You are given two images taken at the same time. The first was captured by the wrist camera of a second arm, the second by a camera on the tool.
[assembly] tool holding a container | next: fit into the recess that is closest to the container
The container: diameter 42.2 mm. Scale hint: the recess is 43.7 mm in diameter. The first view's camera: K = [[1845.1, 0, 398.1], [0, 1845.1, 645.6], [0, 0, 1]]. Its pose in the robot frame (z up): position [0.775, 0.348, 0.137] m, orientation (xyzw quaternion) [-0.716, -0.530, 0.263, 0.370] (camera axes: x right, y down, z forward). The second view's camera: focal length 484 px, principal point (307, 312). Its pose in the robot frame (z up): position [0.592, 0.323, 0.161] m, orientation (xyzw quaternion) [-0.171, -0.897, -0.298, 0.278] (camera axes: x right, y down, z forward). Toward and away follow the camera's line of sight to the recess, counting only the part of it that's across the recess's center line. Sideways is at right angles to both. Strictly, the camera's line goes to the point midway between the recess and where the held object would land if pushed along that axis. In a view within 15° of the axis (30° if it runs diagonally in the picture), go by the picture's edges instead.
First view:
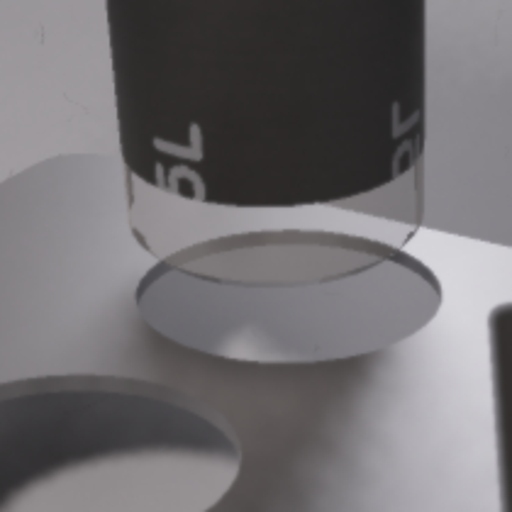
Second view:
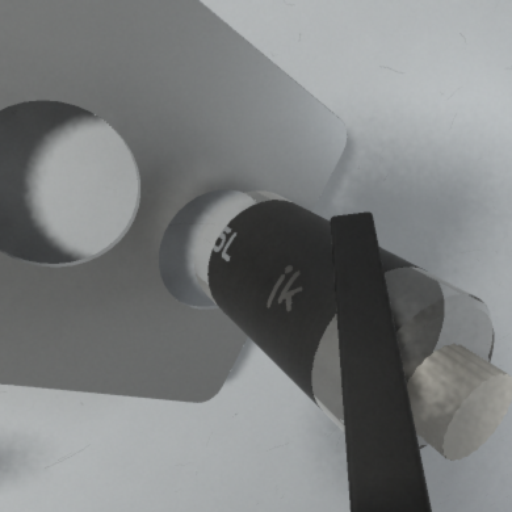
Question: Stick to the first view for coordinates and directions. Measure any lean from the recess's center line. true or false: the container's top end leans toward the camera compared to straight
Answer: true
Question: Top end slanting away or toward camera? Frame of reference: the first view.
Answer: toward
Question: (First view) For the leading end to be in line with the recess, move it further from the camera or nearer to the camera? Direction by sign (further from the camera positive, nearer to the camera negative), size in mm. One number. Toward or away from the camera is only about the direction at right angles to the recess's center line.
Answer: -7.9
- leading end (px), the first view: (277, 224)
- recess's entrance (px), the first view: (289, 291)
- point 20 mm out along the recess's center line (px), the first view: (286, 156)
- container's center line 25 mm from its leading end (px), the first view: (269, 54)
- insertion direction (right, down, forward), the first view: [-0.01, 0.81, 0.59]
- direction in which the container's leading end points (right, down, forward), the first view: [0.00, 0.78, 0.63]
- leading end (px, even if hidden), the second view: (249, 250)
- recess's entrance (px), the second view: (219, 252)
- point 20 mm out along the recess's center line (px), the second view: (250, 275)
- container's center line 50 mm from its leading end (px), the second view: (337, 314)
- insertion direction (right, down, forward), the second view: [-0.60, -0.44, 0.67]
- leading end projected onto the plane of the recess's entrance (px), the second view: (239, 243)
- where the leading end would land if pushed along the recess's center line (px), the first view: (278, 268)
